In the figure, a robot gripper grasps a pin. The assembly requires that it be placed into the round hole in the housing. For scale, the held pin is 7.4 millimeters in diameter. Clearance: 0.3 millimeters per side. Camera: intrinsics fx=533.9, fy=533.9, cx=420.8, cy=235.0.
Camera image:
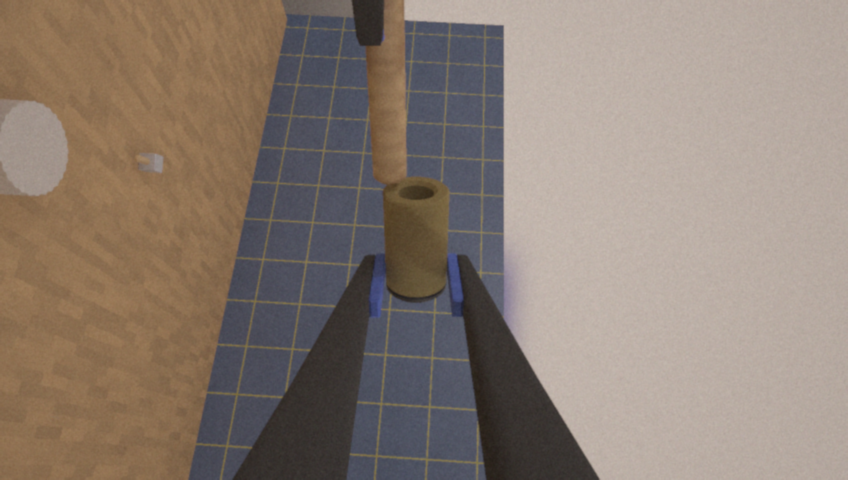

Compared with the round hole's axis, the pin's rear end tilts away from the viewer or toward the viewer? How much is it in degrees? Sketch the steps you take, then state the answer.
If it were straight, the pin would be seen about 65° from end-on
It's seen about 56° from end-on
Its rear end leans 65 - 56 = 9° toward the viewer, so its tip points away from the viewer
So: Toward, 9 degrees
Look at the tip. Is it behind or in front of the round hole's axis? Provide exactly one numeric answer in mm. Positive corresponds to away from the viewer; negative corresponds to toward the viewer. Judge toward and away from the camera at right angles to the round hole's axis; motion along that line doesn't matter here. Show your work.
Tip at (390, 178), round hole at (416, 190)
Gap along the axis ≈ 1.5 mm
Pushed straight in, it lands at (390, 184)
Its miss has a component of 6.0 px away from the viewer
Scale that way ≈ 1.99 px/mm
Offset = 6.0 / 1.99 = 3.0 mm
So: +3.0
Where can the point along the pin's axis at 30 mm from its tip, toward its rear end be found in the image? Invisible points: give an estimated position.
(385, 44)
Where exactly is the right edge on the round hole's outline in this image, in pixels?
(434, 189)
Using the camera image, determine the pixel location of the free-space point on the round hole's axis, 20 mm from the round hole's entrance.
(416, 100)
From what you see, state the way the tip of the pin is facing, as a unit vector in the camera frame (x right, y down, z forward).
[-0.01, 0.77, 0.64]
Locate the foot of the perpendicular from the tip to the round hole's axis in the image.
(416, 183)
